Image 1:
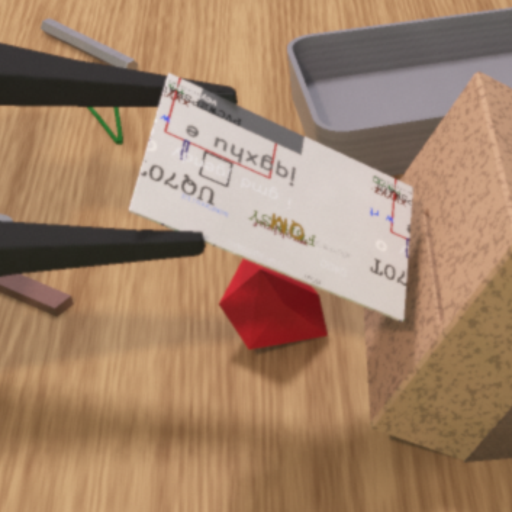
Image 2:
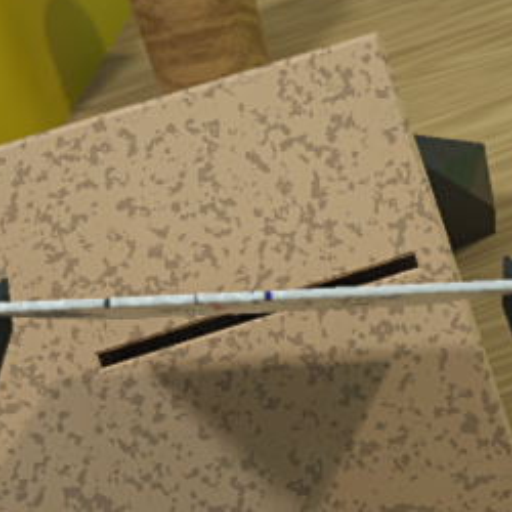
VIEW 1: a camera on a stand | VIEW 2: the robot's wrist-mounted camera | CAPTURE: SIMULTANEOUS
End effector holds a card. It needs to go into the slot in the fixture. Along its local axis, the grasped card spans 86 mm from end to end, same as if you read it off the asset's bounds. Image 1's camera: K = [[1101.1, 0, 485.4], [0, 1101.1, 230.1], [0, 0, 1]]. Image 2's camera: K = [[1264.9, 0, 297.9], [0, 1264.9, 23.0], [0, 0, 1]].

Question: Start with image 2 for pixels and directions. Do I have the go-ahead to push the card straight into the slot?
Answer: Not yet. Roll the card 14.8° counterclockwise, as seen from its rear end. Then slide it straight in.
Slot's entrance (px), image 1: (432, 262)
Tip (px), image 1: (408, 251)
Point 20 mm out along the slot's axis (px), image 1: (378, 239)
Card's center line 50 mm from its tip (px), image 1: (265, 189)
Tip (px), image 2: (259, 310)
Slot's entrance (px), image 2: (259, 310)
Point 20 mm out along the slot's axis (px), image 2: (259, 311)
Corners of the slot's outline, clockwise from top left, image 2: (97, 354), (414, 254), (419, 267), (101, 368)
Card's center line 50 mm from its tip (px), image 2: (258, 304)
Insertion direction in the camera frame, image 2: [-0.02, 0.21, 0.98]
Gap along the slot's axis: 9 mm
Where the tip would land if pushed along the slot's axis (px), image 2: (259, 309)
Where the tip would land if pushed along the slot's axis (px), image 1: (433, 262)
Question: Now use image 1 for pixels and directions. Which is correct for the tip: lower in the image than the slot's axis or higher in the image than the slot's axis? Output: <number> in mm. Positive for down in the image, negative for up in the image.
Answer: 0
